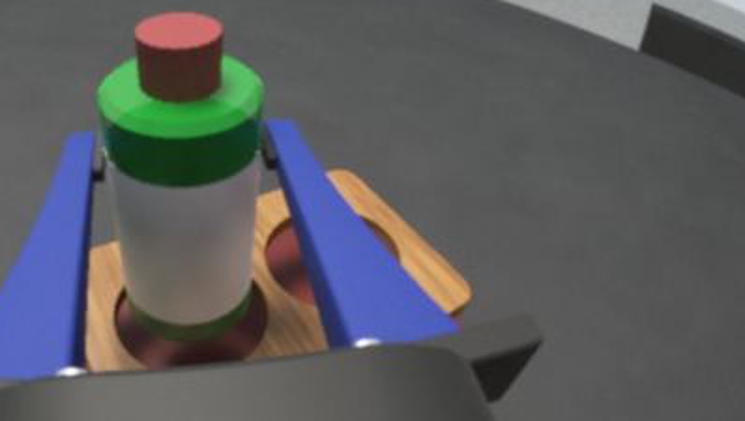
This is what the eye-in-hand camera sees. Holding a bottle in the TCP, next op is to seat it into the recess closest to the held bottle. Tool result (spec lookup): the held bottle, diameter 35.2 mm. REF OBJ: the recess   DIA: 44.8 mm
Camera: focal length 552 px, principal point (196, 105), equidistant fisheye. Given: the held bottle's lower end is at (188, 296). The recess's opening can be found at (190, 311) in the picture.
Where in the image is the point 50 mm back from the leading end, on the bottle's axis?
(183, 161)
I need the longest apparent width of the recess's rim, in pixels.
155 px
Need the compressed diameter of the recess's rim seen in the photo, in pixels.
122 px
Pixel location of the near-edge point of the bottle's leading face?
(190, 340)
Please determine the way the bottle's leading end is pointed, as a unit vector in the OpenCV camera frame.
[0.02, 0.85, 0.53]
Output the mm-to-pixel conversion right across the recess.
3.5
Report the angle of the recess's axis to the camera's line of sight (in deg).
37°
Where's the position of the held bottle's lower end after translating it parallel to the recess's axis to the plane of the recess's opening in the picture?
(189, 300)
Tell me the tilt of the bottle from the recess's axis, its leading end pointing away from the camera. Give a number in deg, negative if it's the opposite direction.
0
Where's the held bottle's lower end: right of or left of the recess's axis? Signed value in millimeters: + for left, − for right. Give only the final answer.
+0.3
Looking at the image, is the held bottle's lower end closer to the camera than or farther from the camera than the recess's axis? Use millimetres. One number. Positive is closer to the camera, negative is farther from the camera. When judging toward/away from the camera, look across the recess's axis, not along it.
-4.1
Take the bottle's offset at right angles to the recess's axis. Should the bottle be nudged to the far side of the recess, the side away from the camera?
No
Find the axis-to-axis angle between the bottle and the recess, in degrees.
0°
